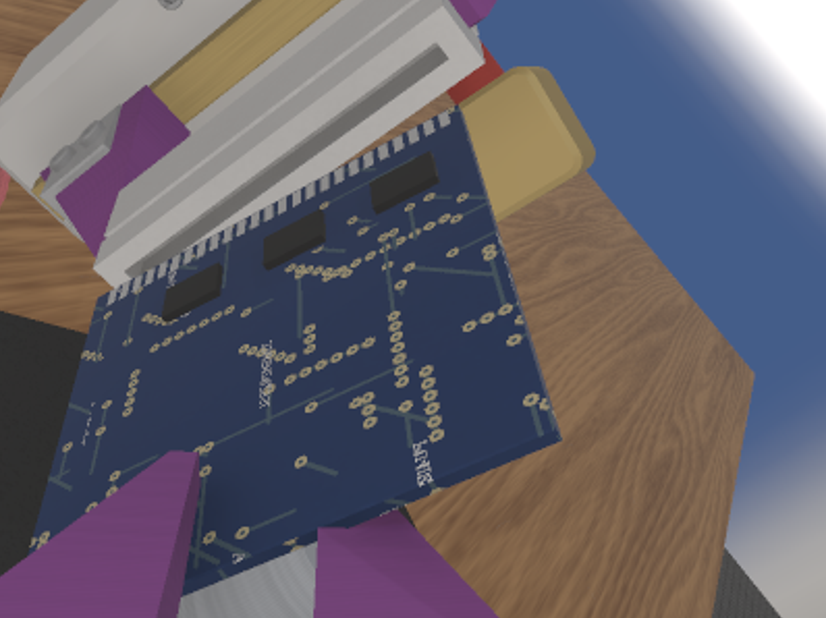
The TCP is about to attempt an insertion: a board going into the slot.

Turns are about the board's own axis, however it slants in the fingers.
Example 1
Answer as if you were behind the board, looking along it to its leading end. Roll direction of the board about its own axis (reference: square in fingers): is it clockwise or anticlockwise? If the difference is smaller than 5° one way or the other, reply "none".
Anticlockwise
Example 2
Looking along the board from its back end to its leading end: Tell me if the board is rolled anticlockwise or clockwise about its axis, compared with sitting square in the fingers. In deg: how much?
31° anticlockwise
